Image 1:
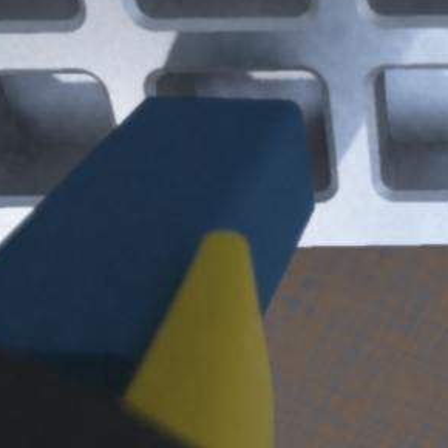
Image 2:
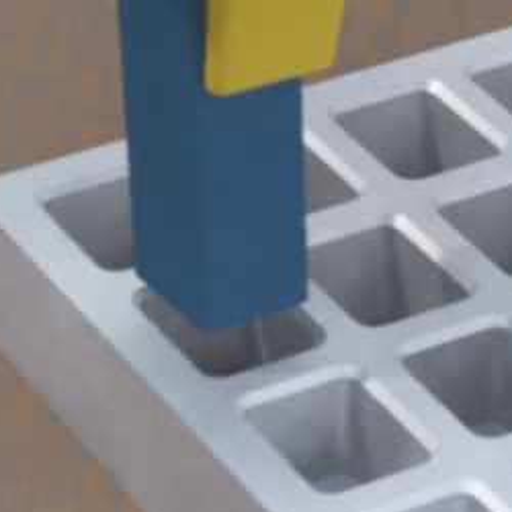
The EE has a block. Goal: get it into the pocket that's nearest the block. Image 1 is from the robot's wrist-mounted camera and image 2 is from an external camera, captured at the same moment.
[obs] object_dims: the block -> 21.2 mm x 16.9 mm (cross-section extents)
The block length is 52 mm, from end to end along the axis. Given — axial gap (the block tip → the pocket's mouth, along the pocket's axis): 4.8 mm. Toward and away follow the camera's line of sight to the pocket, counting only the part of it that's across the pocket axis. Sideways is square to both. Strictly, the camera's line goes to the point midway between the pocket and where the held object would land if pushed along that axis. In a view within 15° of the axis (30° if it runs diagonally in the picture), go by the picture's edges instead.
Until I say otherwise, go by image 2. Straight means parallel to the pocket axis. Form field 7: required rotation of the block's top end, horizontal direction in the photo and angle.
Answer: Right, 3°
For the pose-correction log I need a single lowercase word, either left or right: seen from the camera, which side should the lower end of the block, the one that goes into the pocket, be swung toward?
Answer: left
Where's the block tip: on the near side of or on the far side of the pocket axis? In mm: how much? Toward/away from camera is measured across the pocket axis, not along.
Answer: Far side, 0.5 mm
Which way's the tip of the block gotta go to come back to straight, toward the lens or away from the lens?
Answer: Away
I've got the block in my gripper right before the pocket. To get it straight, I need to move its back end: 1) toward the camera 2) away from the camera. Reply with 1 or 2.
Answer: 1
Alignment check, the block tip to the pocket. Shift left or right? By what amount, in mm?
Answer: Right, 1.1 mm
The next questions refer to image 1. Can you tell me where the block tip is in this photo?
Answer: [230, 158]
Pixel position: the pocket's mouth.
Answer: [244, 138]
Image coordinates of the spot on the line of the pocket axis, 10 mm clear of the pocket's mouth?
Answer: [228, 171]
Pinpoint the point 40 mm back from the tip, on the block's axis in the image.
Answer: [101, 341]
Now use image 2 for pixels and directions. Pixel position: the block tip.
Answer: [221, 285]
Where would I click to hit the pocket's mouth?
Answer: [228, 317]
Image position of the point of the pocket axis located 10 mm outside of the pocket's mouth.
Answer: [229, 256]
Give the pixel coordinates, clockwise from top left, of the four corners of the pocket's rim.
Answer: [133, 294], [243, 260], [324, 339], [212, 376]
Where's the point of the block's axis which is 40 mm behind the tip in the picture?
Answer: [208, 15]
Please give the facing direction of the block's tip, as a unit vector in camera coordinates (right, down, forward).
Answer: [0.04, 0.81, 0.58]
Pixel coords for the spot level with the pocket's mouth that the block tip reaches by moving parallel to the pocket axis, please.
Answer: [220, 314]
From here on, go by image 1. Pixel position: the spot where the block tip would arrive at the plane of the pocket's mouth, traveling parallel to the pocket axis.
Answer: [238, 143]
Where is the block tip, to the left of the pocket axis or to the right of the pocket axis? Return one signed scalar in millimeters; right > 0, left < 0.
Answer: -0.5
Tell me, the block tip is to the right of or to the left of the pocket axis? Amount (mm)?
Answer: Left, 0.5 mm
